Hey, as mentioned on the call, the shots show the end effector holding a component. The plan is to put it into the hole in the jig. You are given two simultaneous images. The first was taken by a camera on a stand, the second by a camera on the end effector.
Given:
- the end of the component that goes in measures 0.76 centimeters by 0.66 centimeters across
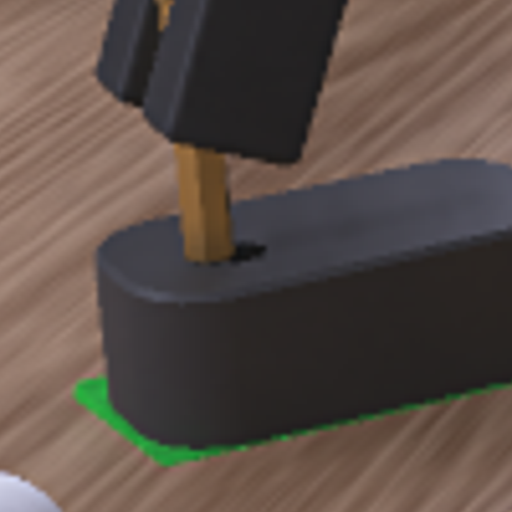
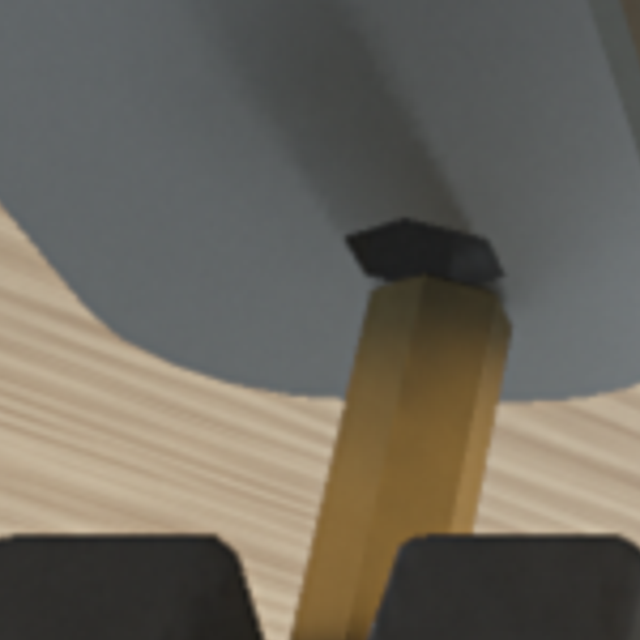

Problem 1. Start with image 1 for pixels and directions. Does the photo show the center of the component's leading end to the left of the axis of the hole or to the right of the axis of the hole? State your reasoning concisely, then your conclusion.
Tip at (210,257), hole at (239,252)
Gap along the axis ≈ 0.2 mm
Pushed straight in, it lands at (210,258)
Its miss has a component of 29.5 px left
Scale that way ≈ 6.93 px/mm
Offset = 29.5 / 6.93 = 4.3 mm
=> left
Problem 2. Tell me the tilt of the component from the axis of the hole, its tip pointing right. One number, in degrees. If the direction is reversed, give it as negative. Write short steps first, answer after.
Tip at (210,257)
10 mm back along its center line: (203,190)
If it were straight, that would be at (204,190)
The difference has a component of 0.5 px left
At about 7.0 px/mm, that's 0.5 / 7.0 = 0.1 mm
Its tail end leans asin(0.1 / 10) = 1° that way, so its tip points right
=> 1
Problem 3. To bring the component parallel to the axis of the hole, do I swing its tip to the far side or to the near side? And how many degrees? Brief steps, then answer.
If it were straight, the component would be seen about 69° from end-on
It's seen about 70° from end-on
Its tail end leans 70 - 69 = 1° to the far side, so its tip points to the near side
=> far side, 1°
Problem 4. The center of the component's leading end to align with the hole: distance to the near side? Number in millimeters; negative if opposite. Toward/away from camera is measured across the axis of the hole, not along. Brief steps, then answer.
Image 1: tip at (210,257), hole at (239,252)
Image 2: tip at (444,301), hole at (425,257)
Let g be the gap along the axis, d the offset away from image 1's camera, and s the offset to the right in image 1
s ≈ -4.3 mm
In image 1 it looks -0.3 mm out along the axis: 0.93 g + 0.36 d = -0.3
In image 2 it looks 1.3 mm across the axis (right is positive): -1.0 d + 0.04 s = 1.3
Solving: g = 0.2 mm, d = -1.5 mm
=> -1.5
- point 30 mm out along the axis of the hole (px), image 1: (222,50)
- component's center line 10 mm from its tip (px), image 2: (406,480)
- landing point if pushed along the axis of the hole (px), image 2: (444,297)
